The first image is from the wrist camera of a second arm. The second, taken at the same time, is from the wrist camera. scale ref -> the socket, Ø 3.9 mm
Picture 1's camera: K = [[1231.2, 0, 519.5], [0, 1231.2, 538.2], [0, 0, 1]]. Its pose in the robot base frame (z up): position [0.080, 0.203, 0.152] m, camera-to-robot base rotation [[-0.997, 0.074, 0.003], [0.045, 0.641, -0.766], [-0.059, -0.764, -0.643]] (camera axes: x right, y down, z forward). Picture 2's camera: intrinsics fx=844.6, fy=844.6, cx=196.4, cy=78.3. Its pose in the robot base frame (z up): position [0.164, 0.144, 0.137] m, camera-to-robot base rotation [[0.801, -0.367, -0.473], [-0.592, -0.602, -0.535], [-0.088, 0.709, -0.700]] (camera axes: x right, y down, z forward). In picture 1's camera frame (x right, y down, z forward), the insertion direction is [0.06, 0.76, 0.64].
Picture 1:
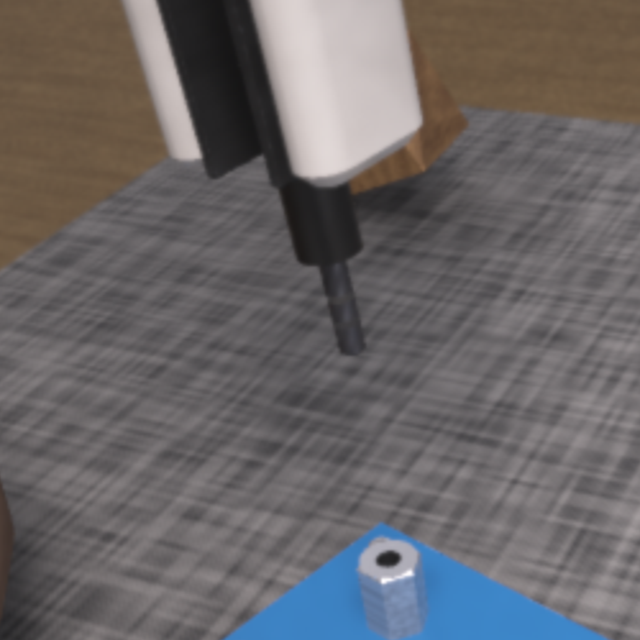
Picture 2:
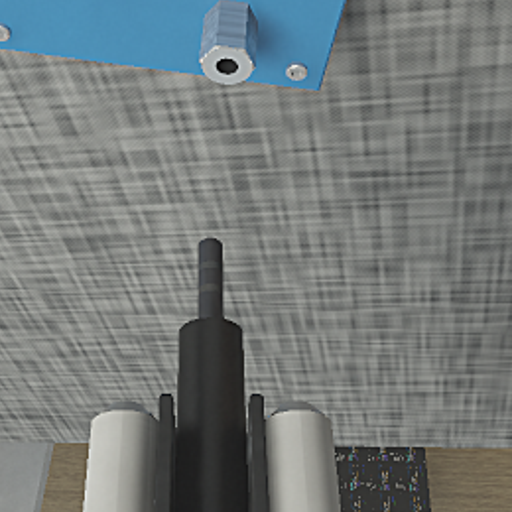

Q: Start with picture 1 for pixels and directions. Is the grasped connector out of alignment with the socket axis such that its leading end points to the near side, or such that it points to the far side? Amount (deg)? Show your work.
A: Leading end at (353, 351)
20 mm back along its center line: (318, 204)
If it were straight, that would be at (329, 206)
The difference has a component of 4.0 px to the far side
At about 3.56 px/mm, that's 4.0 / 3.56 = 1.1 mm
Its tail end leans asin(1.1 / 20) = 3° that way, so its leading end points to the near side
Final answer: 3 degrees to the near side
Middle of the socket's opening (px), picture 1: (388, 559)
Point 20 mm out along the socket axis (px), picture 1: (370, 449)
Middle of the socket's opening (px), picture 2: (227, 66)
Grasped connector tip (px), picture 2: (210, 242)
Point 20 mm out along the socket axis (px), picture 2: (218, 156)
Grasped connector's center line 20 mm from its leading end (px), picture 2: (211, 377)
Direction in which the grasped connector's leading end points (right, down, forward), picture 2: [0.01, -0.71, 0.70]
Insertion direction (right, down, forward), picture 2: [0.09, -0.71, 0.70]
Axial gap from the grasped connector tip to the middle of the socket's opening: 35.7 mm
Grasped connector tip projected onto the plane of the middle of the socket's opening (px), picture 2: (226, 65)
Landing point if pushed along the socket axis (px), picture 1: (388, 559)
